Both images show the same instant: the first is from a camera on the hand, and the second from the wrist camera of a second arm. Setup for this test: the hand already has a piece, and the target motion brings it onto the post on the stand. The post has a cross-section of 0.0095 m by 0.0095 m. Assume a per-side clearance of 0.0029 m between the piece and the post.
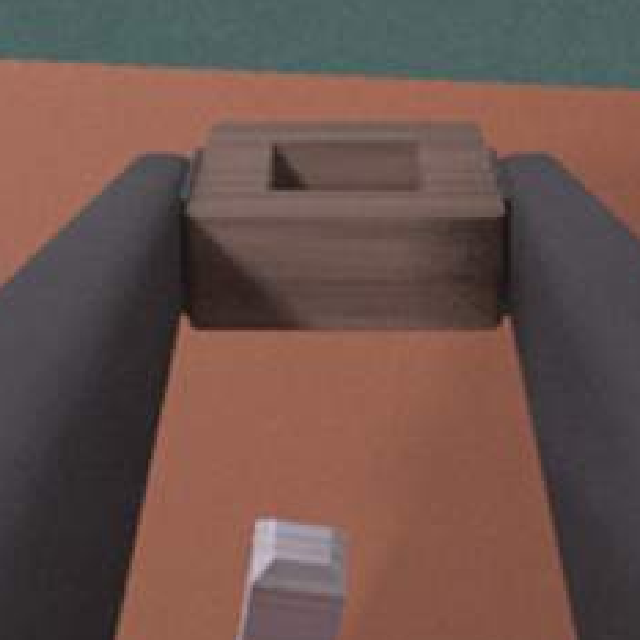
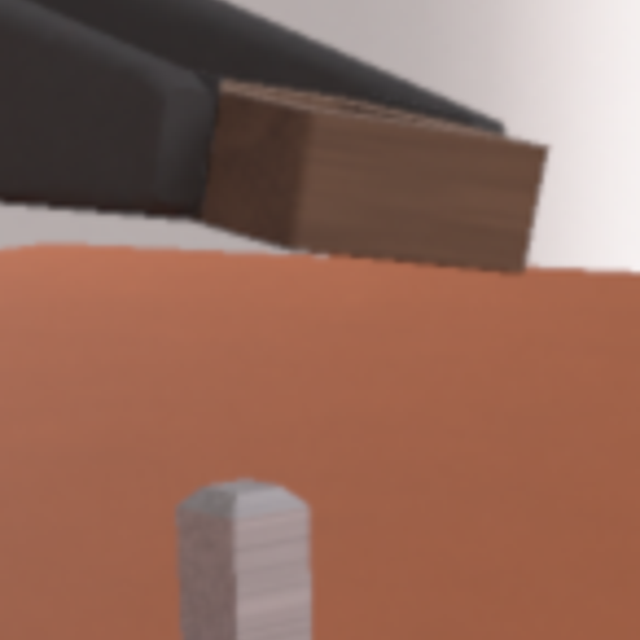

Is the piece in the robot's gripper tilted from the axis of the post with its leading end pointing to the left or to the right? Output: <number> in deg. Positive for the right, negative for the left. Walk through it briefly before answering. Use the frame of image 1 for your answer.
Leading end at (345, 270)
10 mm back along its center line: (345, 178)
If it were straight, that would be at (360, 183)
The difference has a component of 15.8 px to the left
At about 9.88 px/mm, that's 15.8 / 9.88 = 1.6 mm
Its upper end leans asin(1.6 / 10) = 9° that way, so its leading end points to the right
So: 9
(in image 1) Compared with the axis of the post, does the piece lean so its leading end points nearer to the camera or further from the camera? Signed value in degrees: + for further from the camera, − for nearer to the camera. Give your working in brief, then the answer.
Leading end at (345, 270)
10 mm back along its center line: (345, 178)
If it were straight, that would be at (360, 183)
The difference has a component of 4.7 px further from the camera
At about 4.37 px/mm, that's 4.7 / 4.37 = 1.1 mm
Its upper end leans asin(1.1 / 10) = 6° that way, so its leading end points nearer to the camera
So: -6
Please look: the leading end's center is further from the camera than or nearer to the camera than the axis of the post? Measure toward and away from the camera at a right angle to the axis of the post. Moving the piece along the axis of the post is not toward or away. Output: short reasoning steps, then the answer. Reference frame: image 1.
Image 1: leading end at (345, 270), post at (303, 542)
Image 2: leading end at (309, 234), post at (241, 486)
Let g be the gap along the axis, d the offset away from image 1's camera, and s the offset to the right in image 1
s ≈ -0.5 mm
In image 1 it looks 26.8 mm out along the axis: 0.77 g + 0.63 d = 26.8
In image 2 it looks 22.7 mm out along the axis: 0.98 g - 0.15 d - 0.1 s = 22.7
Solving: g = 25.0 mm, d = 12.0 mm
So: further
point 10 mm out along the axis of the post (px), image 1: (317, 461)
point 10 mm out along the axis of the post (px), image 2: (238, 384)
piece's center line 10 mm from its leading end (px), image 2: (328, 121)
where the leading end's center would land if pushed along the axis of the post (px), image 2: (315, 502)
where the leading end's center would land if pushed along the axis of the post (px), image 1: (310, 468)
